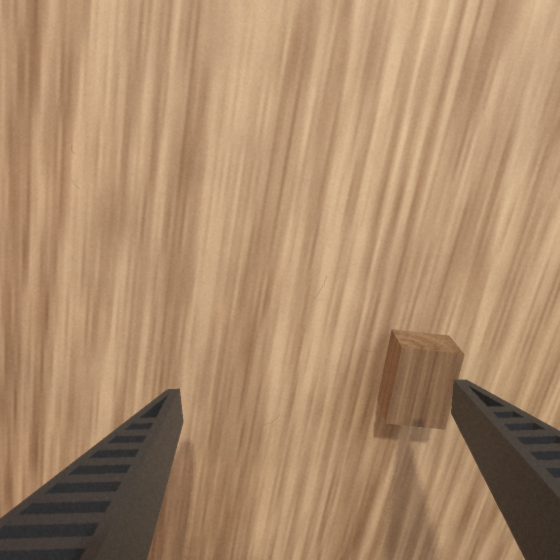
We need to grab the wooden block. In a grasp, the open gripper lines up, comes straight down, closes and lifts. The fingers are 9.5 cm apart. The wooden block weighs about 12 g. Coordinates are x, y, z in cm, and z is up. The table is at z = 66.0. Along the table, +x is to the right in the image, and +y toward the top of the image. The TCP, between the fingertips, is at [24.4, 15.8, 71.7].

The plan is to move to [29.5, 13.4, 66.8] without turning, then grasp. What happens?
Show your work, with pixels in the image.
Open fingertips: [314, 390] and [519, 383]
Their height above the table: 0.8 cm
Way in: clear.
The fingers overlap it by 1.2 cm from their tips.
Width at the pads: 2.9 cm
Once gripped, the pads press on it head-on.
Weight: about 12 g
Center of mass: [418, 378], 0.6 cm horizontally from the middle of where it's gripped
The pads can hold that.
Answer: It's held firmly, and lifts cleanly.

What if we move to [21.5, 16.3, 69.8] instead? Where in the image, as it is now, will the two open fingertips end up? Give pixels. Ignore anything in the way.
[115, 364] and [361, 356]
